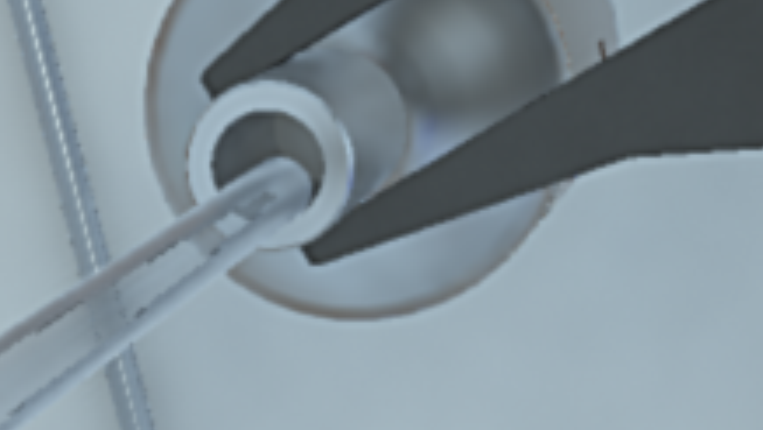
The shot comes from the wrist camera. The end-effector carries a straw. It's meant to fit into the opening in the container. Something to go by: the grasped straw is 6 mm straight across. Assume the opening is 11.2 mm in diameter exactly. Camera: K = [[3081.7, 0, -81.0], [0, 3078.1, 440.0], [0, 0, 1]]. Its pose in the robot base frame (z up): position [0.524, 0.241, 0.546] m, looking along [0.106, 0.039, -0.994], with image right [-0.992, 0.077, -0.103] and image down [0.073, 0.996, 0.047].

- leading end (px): (279, 189)
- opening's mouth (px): (267, 167)
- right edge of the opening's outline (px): (325, 169)
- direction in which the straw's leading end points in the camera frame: [0.31, -0.22, 0.92]

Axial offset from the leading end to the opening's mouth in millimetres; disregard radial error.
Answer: Hard to tell from nearly end-on: about 0 to 26 mm. A look from the side would settle it.
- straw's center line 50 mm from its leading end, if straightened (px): (148, 282)
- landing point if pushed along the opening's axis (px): (304, 172)

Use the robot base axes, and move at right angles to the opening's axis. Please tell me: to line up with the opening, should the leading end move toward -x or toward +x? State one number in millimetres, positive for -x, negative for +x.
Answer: -3.5

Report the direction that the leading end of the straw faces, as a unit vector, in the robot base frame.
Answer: [-0.23, -0.16, -0.96]

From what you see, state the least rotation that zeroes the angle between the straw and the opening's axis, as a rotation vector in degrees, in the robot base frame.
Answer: [0, 0, 0]

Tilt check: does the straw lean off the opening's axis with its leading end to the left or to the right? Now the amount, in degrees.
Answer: 0.0°

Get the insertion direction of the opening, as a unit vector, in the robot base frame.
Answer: [-0.23, -0.16, -0.96]

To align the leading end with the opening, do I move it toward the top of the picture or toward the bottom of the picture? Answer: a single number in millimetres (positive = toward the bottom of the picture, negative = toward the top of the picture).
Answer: -0.3
